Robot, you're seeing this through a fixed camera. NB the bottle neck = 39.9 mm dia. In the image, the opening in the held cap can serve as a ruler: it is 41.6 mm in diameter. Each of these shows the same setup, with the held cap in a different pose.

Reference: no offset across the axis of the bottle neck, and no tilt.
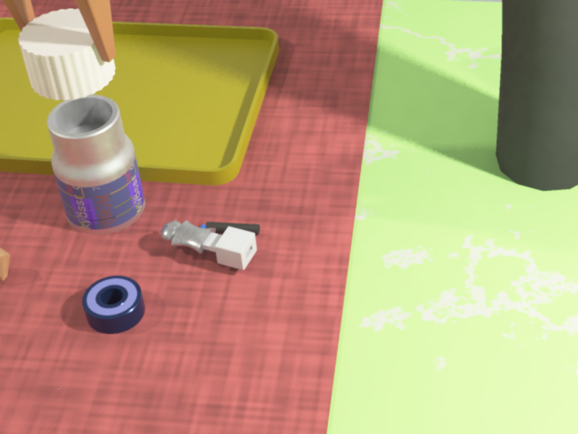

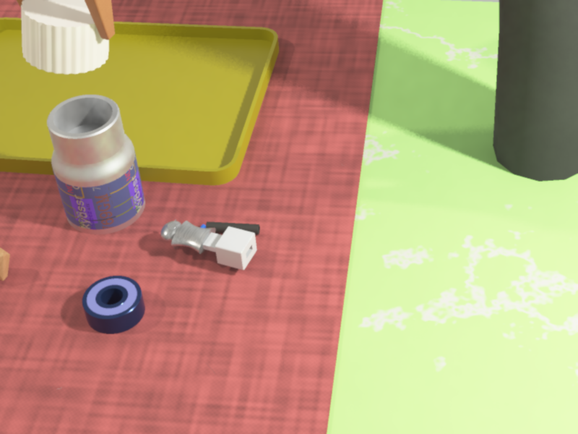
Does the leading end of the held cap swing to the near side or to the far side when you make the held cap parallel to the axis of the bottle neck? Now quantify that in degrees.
far side, 2°
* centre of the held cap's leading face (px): [65, 53]
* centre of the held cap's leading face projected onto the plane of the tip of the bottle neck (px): [78, 103]

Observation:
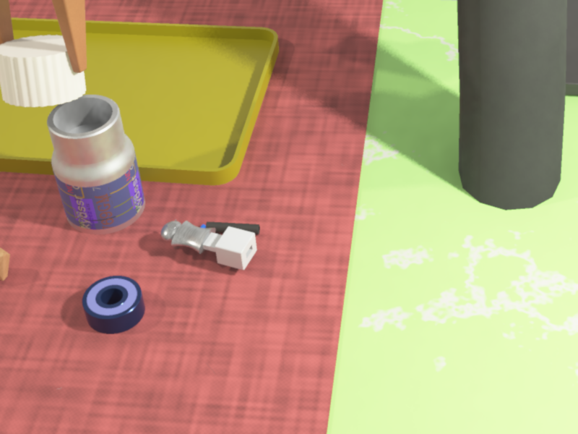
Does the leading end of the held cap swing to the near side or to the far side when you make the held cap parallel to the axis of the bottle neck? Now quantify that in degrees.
far side, 16°
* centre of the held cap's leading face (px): [44, 93]
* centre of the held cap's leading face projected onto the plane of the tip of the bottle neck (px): [48, 106]

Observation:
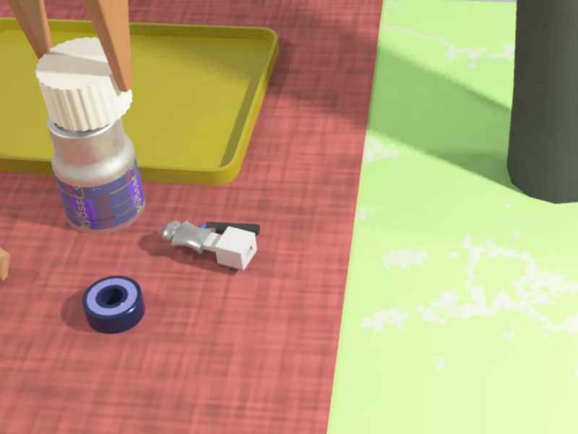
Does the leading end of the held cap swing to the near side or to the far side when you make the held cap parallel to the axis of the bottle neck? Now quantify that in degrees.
near side, 2°
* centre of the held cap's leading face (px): [90, 103]
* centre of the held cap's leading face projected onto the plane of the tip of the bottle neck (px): [95, 122]

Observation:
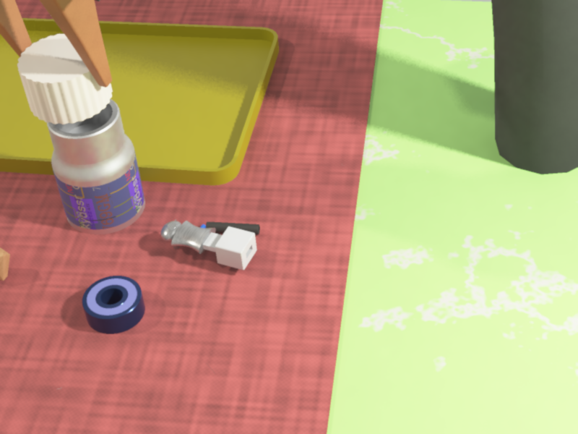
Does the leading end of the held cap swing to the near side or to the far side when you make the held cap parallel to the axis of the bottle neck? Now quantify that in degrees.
near side, 1°
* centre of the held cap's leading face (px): [71, 98]
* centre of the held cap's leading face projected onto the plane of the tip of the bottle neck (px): [74, 111]
